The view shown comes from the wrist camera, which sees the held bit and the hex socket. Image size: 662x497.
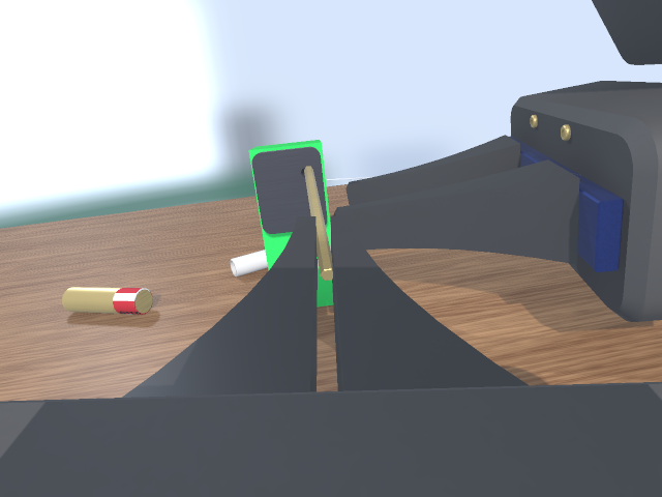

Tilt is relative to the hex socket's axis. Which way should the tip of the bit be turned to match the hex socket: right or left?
Right
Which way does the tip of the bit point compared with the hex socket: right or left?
Left
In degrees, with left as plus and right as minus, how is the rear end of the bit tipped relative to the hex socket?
-3°
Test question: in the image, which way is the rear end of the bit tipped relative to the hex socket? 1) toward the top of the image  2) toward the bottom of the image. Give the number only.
2
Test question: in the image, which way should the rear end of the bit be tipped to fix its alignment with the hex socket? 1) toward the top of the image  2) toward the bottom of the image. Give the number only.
1
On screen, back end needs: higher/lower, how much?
Higher, 12°
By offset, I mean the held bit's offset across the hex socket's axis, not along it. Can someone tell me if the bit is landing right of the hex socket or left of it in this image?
It's landing right of it.
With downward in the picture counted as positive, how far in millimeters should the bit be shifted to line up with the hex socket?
+1.4 mm
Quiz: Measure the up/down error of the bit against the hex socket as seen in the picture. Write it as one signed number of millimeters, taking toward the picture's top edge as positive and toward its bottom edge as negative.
+1.4 mm
